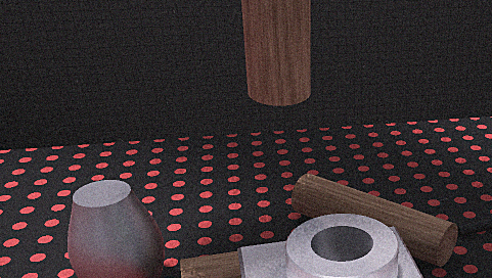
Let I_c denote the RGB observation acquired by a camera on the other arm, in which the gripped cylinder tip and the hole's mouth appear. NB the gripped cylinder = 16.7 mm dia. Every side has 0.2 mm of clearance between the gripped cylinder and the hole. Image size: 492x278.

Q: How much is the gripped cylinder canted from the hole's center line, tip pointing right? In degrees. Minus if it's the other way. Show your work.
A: Tip at [279, 92]
20 mm back along its center line: [276, 17]
If it were straight, that would be at [273, 15]
The difference has a component of 3.1 px right
At about 4.04 px/mm, that's 3.1 / 4.04 = 0.8 mm
Its upper end leans asin(0.8 / 20) = 2° that way, so its tip points left
Final answer: -2

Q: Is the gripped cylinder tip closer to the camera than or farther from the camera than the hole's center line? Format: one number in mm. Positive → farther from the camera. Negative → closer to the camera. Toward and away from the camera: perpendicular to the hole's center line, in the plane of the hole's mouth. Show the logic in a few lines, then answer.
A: Tip at [279, 92], hole at [342, 242]
Gap along the axis ≈ 34.0 mm
Pushed straight in, it lands at [287, 200]
Its miss has a component of 44.8 px farther from the camera
Scale that way ≈ 1.88 px/mm
Offset = 44.8 / 1.88 = 23.8 mm
Final answer: 23.8

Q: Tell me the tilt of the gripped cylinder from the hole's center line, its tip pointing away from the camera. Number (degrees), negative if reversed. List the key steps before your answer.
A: If it were straight, the gripped cylinder would be seen about 69° from end-on
It's seen about 65° from end-on
Its upper end leans 69 - 65 = 4° closer to the camera, so its tip points farther from the camera
Final answer: 4

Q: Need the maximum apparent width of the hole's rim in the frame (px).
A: 62

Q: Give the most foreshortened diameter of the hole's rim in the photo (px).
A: 35

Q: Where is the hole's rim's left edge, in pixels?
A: [310, 244]

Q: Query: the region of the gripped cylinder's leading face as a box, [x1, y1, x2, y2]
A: [247, 79, 310, 105]

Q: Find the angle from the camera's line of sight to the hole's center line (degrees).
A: 55

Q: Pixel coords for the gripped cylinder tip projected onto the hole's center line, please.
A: [340, 127]
